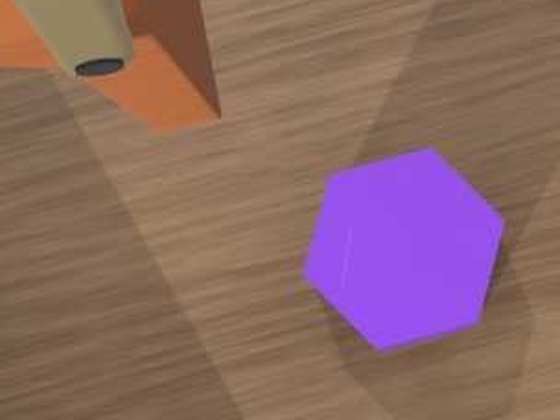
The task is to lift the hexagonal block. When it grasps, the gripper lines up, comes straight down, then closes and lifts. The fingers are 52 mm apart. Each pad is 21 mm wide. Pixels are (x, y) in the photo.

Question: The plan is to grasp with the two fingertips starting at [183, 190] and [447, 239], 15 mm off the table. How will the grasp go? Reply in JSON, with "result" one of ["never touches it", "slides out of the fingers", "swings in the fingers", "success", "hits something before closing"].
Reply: {"result": "hits something before closing"}
